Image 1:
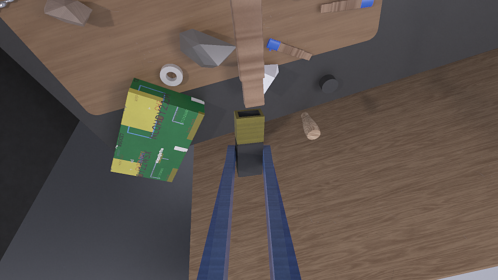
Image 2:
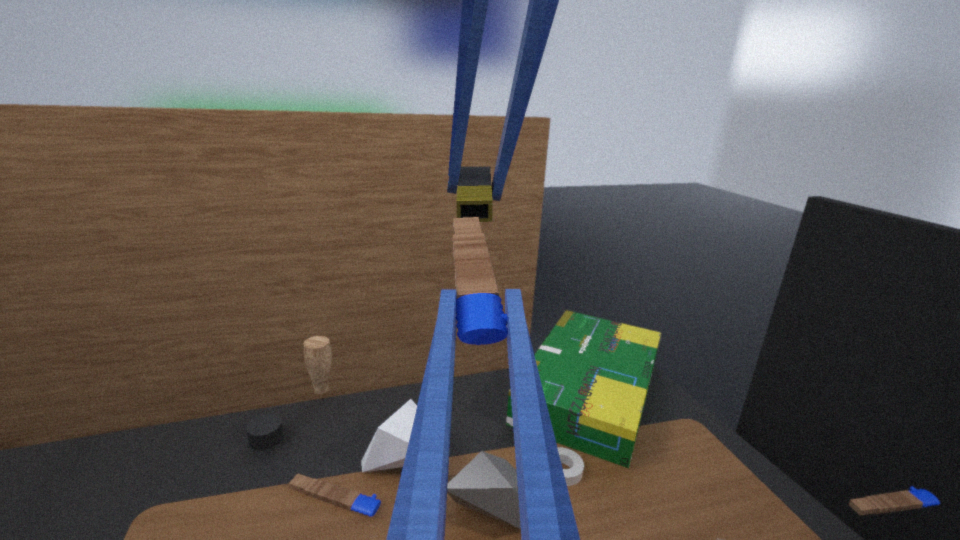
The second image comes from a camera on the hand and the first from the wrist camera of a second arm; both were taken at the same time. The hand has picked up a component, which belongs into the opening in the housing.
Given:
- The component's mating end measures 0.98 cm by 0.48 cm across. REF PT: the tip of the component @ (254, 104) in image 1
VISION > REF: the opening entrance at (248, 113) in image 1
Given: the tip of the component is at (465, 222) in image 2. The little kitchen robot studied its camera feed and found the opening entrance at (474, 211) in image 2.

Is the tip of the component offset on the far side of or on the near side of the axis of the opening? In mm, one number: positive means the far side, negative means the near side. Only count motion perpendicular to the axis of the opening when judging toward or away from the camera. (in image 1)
4.0

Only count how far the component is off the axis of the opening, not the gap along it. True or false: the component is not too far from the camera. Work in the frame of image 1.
False

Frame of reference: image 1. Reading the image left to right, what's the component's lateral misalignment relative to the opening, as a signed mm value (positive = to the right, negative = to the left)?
+2.6 mm

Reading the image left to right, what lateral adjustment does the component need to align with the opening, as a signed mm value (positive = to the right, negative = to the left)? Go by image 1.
-2.6 mm

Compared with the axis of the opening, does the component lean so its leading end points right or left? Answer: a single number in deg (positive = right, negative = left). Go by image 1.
5

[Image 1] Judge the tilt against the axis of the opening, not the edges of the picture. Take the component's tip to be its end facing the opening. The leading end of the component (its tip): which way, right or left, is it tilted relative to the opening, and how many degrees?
Right, 5°

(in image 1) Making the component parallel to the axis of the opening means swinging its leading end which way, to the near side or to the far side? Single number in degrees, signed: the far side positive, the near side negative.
-2

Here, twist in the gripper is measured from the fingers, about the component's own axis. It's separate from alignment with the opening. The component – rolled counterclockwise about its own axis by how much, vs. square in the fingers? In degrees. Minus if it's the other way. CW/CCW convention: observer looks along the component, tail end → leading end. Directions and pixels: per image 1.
0
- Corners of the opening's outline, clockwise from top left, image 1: (237, 111), (258, 109), (261, 115), (239, 117)
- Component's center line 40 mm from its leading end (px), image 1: (247, 19)
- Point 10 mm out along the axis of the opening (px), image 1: (248, 95)
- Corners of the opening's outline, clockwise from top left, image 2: (460, 204), (488, 204), (488, 218), (460, 218)
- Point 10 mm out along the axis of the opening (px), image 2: (474, 222)
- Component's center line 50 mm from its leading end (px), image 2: (477, 295)
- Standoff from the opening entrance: 3.1 mm
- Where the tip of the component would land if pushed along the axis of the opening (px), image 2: (466, 219)
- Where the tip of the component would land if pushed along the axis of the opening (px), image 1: (254, 109)
